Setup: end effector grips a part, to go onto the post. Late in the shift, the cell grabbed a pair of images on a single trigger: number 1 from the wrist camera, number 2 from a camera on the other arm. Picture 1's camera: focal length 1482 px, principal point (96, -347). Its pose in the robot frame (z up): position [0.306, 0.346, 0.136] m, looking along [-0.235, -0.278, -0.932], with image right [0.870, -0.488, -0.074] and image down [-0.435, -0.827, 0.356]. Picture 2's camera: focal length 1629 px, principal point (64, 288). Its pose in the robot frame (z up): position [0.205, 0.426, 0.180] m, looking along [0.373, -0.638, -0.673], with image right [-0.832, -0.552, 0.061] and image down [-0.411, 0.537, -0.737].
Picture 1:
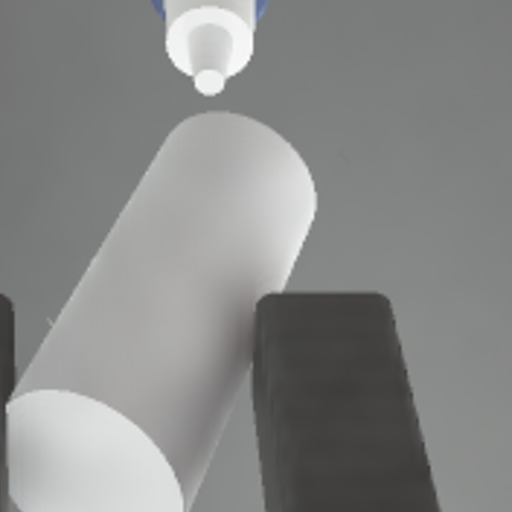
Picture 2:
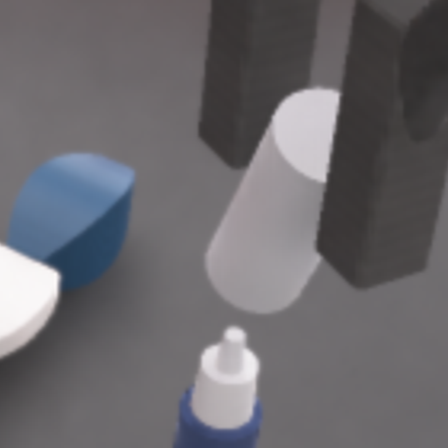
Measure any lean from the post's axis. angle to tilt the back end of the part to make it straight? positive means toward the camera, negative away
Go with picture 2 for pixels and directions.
-16°
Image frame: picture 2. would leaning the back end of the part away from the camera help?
yes
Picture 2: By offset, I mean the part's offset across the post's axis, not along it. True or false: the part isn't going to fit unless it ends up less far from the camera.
True
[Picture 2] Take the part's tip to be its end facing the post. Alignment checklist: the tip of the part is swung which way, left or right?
left
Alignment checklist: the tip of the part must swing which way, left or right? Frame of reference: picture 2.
right
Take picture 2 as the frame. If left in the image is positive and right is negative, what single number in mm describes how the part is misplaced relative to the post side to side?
-1.0 mm
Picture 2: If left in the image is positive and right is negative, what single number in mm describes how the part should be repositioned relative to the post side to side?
+1.0 mm
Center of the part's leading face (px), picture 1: (237, 181)
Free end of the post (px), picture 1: (209, 82)
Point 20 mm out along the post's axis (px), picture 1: (208, 244)
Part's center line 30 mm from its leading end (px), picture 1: (99, 451)
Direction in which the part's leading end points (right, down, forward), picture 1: [0.39, -0.29, 0.87]
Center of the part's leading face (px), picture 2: (254, 269)
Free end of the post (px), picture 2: (235, 334)
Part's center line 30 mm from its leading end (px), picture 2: (322, 146)
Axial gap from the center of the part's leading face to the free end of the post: 8.9 mm
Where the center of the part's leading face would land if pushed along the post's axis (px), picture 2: (245, 316)
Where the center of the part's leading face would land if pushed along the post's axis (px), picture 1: (236, 113)
